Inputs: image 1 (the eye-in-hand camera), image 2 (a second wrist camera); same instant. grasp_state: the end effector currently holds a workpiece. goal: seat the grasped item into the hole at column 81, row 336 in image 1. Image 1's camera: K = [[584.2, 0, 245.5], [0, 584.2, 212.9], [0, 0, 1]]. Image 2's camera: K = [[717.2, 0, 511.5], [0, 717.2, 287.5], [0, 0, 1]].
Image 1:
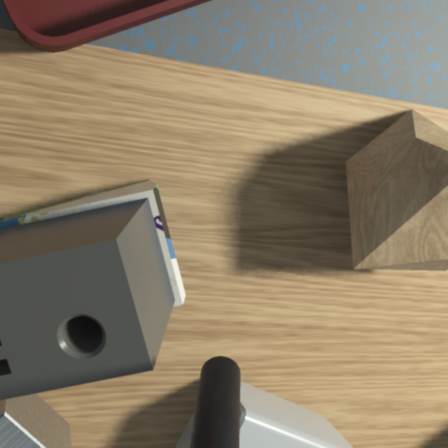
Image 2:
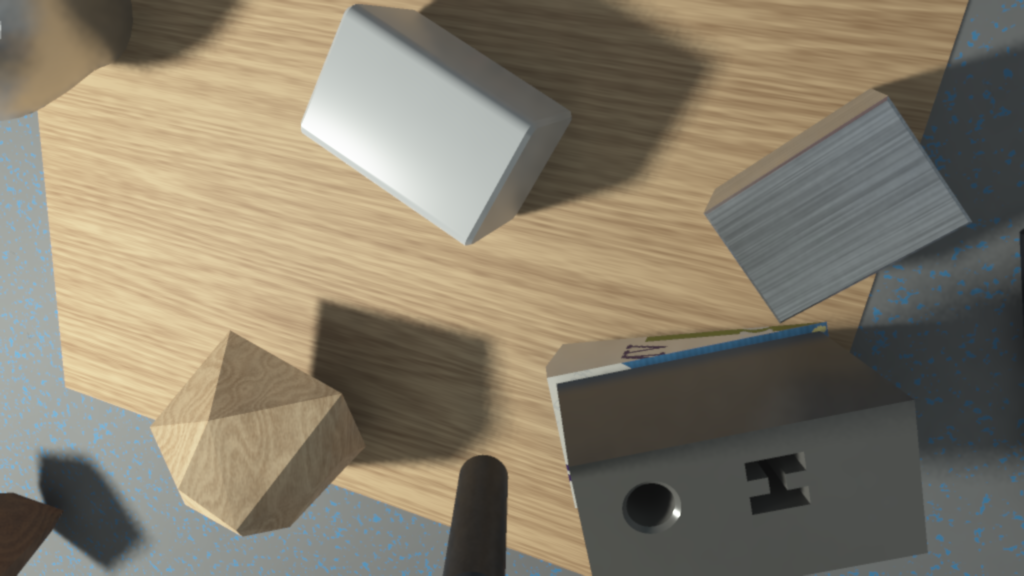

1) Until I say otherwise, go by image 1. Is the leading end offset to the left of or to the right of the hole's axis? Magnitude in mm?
36.3 mm right
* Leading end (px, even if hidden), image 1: x=220, y=372
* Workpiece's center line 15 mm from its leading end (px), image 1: x=218, y=405
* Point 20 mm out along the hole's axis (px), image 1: x=56, y=377
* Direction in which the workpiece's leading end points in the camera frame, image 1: [0.00, -0.25, 0.97]
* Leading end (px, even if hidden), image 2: x=483, y=474
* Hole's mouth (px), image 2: x=651, y=507
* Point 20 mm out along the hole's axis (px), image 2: x=671, y=565
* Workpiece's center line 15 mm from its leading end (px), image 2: x=480, y=514
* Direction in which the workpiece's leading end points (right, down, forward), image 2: [0.01, -0.24, 0.97]
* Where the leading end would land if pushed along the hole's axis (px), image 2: x=484, y=469
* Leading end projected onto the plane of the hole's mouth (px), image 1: x=221, y=367

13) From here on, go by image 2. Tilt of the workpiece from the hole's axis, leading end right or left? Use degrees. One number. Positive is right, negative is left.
0
